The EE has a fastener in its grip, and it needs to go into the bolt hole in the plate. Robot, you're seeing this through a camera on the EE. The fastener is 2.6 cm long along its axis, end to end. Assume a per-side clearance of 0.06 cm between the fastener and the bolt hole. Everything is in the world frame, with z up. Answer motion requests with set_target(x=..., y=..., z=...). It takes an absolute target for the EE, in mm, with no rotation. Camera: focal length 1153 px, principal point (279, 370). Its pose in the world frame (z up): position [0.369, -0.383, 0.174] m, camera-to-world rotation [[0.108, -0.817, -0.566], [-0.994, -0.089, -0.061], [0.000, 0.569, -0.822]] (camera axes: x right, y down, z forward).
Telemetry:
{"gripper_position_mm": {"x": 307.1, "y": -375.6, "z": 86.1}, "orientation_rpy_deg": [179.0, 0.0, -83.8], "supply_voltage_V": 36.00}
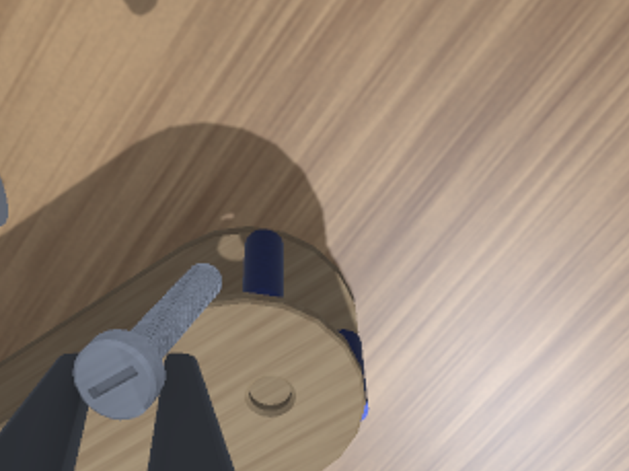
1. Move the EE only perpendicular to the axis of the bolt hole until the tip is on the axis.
set_target(x=286.7, y=-384.6, z=86.1)
